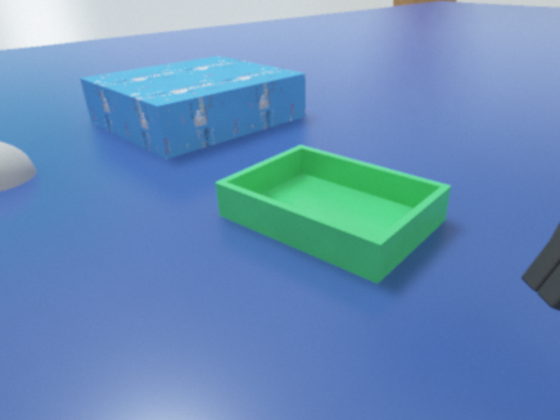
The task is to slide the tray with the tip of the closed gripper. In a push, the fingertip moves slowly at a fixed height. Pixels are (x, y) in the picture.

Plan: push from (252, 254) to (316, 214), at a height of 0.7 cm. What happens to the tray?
It slides along with almost no turn.
